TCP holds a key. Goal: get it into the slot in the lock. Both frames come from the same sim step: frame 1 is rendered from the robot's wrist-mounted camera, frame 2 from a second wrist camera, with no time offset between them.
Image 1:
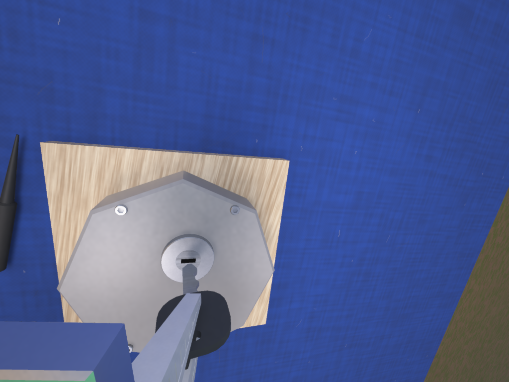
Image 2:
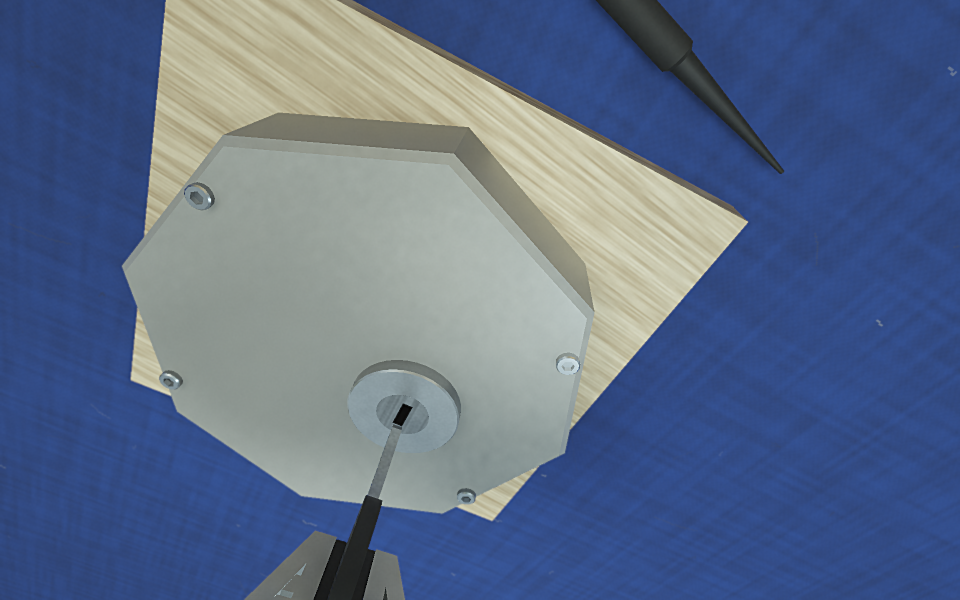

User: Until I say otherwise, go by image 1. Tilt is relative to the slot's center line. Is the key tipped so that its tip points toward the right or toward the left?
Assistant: Its tip points toward the left.

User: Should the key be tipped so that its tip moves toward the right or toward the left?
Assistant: Its tip should move toward the right.

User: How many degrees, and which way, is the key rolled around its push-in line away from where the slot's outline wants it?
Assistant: 5° counterclockwise.

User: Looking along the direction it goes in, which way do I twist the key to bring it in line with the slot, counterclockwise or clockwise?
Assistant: Twist it 5° clockwise.

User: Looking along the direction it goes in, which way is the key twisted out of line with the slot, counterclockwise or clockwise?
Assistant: It's twisted 5° counterclockwise out of line.
